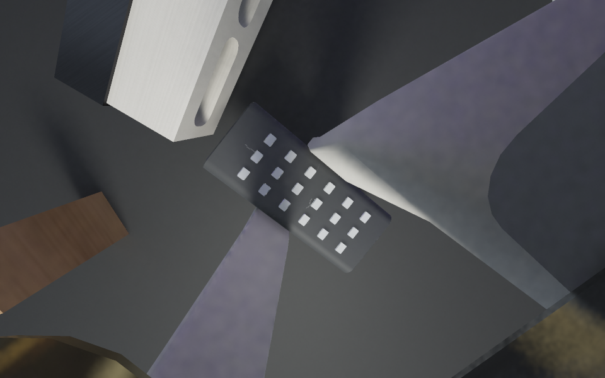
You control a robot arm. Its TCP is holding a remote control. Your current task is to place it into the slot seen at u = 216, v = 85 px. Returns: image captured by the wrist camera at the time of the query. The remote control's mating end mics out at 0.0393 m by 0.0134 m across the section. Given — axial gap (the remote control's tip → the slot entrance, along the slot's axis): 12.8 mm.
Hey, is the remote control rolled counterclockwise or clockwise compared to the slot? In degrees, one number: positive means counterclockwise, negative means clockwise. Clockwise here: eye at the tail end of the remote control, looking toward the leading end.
-17

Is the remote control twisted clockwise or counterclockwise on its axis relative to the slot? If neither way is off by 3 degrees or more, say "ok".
Clockwise

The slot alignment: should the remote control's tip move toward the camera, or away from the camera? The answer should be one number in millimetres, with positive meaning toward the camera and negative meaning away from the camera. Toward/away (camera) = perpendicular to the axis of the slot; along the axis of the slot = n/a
6.4

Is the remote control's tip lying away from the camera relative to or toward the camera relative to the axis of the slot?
Away

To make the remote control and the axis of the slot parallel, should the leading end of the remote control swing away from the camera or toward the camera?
Away

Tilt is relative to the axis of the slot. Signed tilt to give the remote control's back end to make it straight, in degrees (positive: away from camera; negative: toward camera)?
-4°

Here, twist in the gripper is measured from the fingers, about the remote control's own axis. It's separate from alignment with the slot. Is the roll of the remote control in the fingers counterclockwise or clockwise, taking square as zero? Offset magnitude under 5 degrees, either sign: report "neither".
Clockwise

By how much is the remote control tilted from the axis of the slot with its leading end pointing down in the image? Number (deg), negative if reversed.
-8

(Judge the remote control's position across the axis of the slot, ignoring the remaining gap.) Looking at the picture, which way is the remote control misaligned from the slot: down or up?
Down
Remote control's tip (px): (229, 134)
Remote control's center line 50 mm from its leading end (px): (309, 198)
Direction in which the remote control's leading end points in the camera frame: [-0.77, -0.61, -0.16]
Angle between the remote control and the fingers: 90 degrees
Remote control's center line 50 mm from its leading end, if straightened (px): (318, 188)
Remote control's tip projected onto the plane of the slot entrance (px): (205, 120)
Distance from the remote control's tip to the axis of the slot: 17.2 mm
